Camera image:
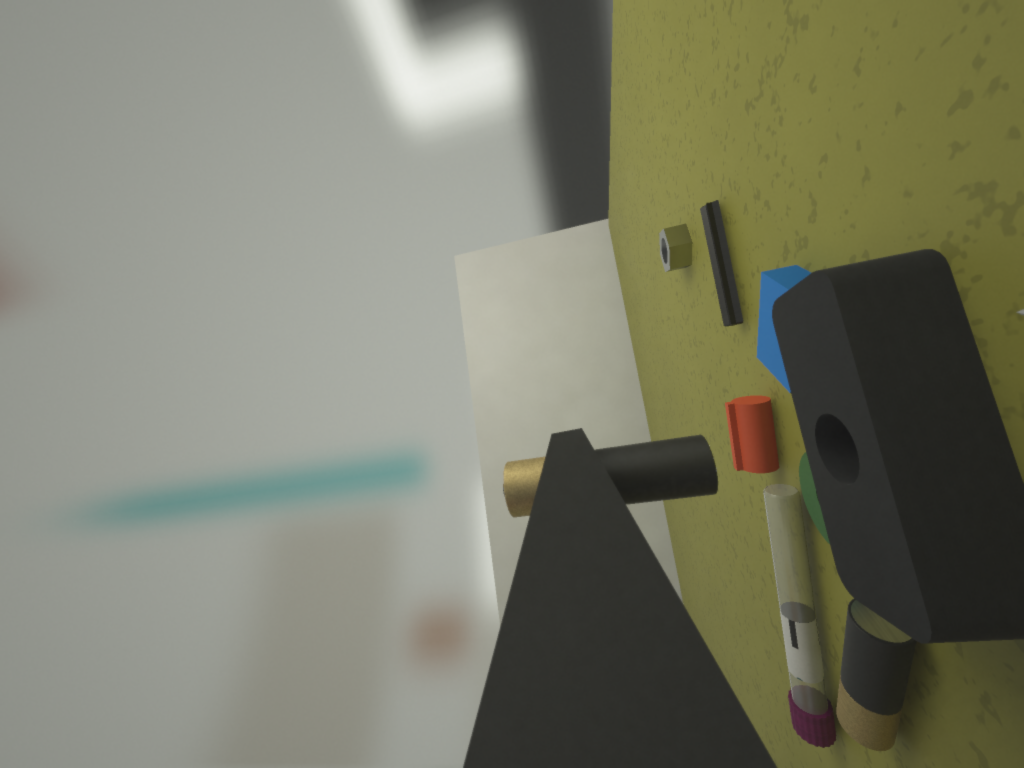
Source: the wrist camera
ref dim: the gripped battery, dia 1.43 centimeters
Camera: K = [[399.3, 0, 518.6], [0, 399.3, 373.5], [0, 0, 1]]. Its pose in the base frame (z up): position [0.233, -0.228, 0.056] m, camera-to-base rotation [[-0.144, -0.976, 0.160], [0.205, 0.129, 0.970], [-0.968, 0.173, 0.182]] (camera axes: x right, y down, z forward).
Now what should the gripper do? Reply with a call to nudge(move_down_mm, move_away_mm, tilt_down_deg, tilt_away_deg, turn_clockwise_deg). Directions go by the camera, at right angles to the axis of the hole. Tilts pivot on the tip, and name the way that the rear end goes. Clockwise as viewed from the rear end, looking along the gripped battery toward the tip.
nudge(0.1, 0.6, 0, 0, 0)

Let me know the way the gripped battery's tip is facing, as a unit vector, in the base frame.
[0.00, 0.00, -1.00]

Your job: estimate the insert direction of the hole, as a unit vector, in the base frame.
[0.00, 0.00, -1.00]

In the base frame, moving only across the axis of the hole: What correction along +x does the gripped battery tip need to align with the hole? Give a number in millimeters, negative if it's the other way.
-0.2

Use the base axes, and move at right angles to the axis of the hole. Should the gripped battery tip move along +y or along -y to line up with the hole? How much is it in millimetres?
0.6 mm +y

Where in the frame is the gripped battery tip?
[708, 463]

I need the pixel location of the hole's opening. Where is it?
[835, 448]

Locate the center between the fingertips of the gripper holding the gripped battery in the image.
[573, 459]

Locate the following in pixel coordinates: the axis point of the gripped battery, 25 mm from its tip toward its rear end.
[604, 477]

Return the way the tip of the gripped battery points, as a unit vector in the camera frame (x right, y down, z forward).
[0.97, -0.18, -0.18]

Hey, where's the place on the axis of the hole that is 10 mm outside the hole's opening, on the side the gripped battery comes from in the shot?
[788, 454]

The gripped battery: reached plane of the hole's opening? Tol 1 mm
no

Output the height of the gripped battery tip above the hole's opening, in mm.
27.8

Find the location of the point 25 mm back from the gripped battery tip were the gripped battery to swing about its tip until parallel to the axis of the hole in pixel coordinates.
[604, 476]

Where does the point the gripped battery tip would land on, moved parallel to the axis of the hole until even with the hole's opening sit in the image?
[836, 447]
